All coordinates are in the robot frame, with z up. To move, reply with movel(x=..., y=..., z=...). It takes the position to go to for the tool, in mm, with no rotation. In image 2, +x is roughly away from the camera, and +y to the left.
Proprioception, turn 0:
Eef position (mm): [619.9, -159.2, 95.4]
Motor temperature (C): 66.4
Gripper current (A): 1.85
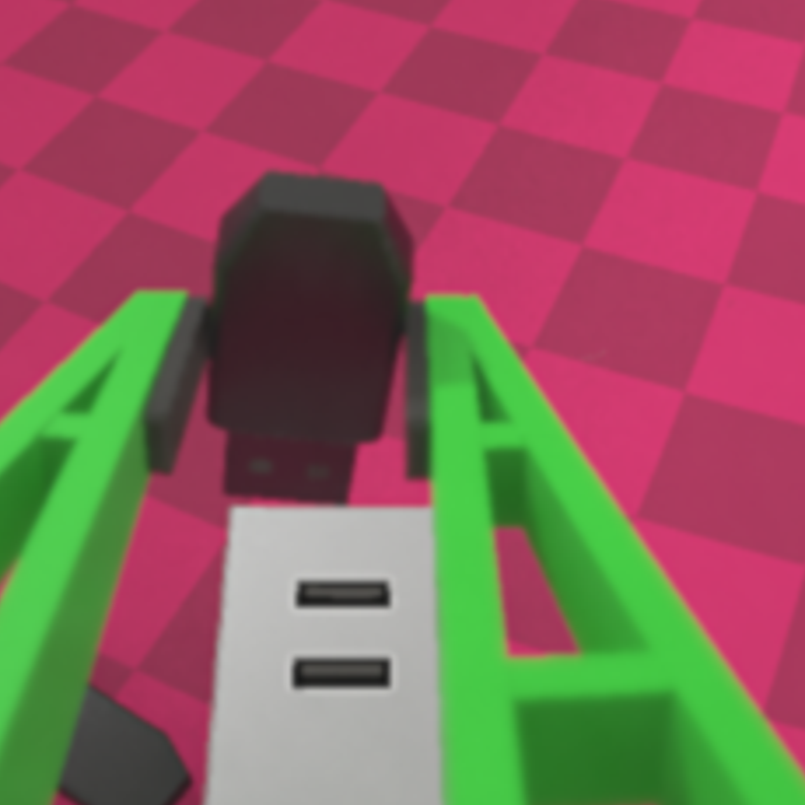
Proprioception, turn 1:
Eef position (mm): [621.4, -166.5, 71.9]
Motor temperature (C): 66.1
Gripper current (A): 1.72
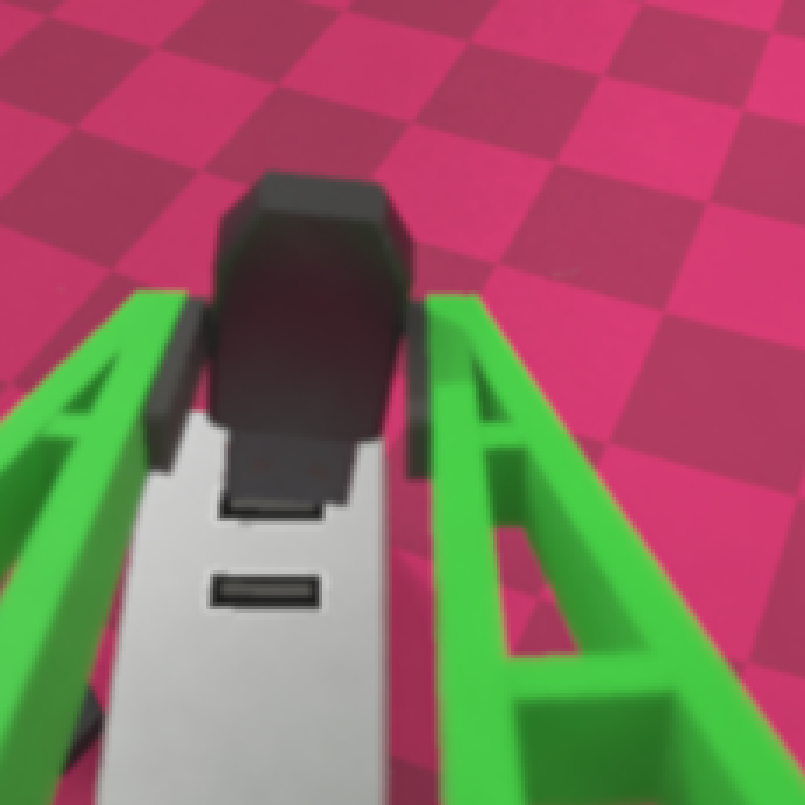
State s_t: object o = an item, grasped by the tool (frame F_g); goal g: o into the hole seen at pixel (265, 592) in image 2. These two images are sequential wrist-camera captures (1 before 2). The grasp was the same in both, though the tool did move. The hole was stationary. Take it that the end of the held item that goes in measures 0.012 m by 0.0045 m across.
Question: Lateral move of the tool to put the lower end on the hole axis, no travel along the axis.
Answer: movel(x=622.3, y=-162.7, z=71.9)
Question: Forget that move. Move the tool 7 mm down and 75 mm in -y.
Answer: movel(x=621.4, y=-241.5, z=64.9)
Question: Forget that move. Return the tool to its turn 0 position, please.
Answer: movel(x=619.9, y=-159.2, z=95.4)
